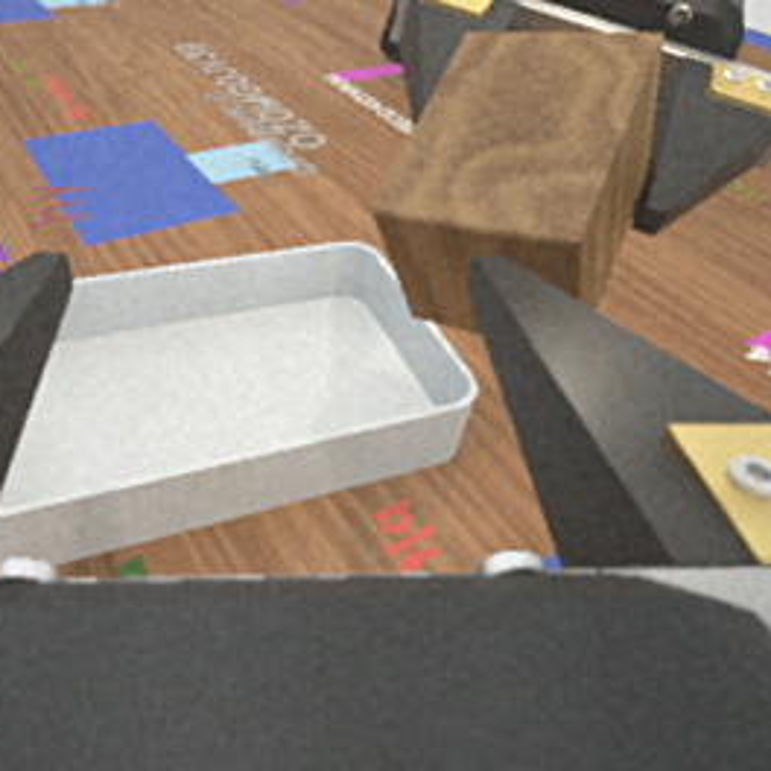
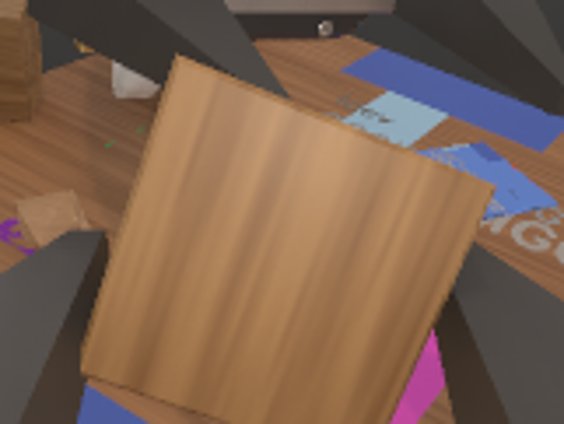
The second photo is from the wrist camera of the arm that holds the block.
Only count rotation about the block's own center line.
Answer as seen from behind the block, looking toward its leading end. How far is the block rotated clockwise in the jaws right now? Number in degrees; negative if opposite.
+20
